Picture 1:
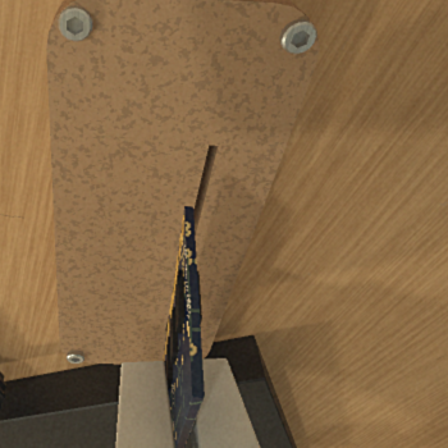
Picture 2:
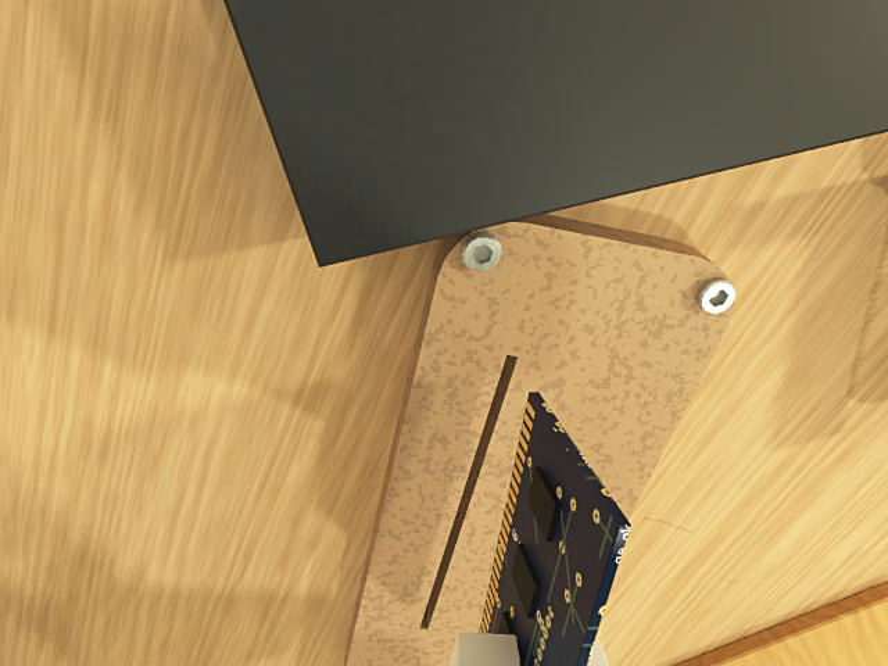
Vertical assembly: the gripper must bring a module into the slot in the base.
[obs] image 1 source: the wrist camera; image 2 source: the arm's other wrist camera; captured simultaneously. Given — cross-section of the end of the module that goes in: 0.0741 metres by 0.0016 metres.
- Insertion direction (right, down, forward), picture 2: [-0.08, -0.48, 0.87]
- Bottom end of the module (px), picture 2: (495, 573)
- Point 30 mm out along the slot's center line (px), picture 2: (482, 661)
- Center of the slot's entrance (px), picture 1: (186, 256)
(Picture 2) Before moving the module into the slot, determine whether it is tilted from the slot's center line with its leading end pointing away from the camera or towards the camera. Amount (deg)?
5 degrees away
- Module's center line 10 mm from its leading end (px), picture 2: (511, 620)
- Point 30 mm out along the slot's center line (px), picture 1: (204, 372)
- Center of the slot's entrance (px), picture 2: (461, 513)
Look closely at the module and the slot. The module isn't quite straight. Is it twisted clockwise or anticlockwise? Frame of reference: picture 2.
anticlockwise
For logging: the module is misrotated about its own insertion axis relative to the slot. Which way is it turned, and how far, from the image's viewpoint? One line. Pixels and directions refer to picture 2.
counterclockwise 4 degrees
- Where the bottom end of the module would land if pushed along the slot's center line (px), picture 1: (168, 255)
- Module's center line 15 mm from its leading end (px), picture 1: (175, 368)
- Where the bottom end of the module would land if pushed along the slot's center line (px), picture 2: (484, 515)
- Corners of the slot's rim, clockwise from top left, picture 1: (207, 149), (217, 150), (171, 329), (165, 328)
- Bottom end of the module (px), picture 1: (174, 301)
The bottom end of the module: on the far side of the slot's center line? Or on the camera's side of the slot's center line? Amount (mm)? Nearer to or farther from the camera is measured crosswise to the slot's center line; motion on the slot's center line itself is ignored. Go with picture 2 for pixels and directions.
2 mm to the far side
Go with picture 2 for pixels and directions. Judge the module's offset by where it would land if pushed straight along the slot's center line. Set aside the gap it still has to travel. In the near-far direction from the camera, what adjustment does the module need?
Move it nearer the camera.
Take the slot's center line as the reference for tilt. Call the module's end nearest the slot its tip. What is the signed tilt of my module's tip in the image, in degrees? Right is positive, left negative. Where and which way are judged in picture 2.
-7°
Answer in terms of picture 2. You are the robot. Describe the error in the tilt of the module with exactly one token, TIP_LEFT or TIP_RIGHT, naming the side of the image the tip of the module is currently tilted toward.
TIP_LEFT
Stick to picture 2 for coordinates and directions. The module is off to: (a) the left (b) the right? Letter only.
b
